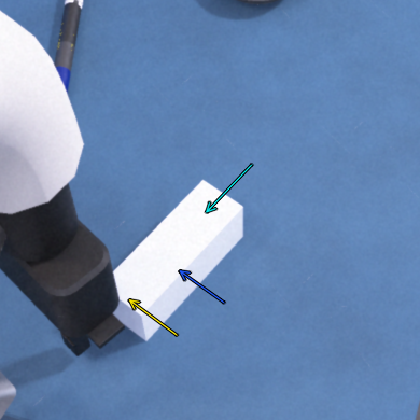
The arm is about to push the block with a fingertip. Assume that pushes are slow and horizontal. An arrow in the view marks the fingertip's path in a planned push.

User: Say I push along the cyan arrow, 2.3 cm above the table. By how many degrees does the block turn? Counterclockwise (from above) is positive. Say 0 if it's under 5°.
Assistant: 0
